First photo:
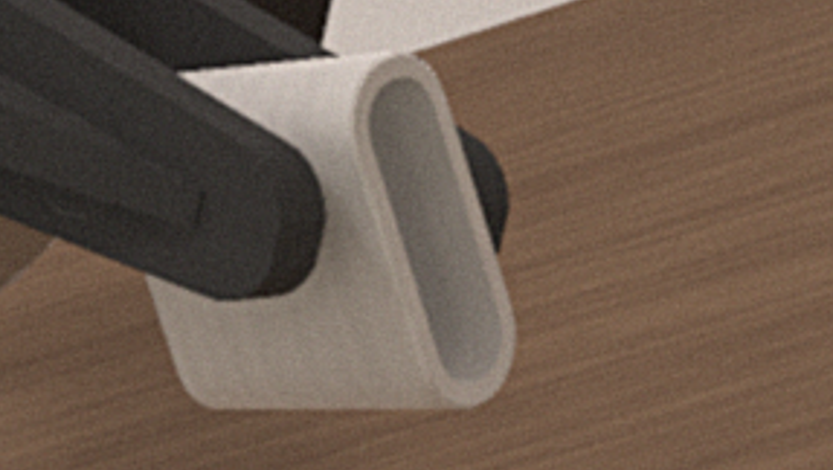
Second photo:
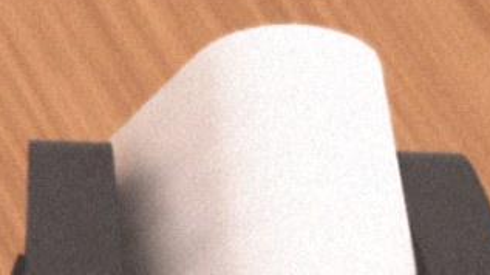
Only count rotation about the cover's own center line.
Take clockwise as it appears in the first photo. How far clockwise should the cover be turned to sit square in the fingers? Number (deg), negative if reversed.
21
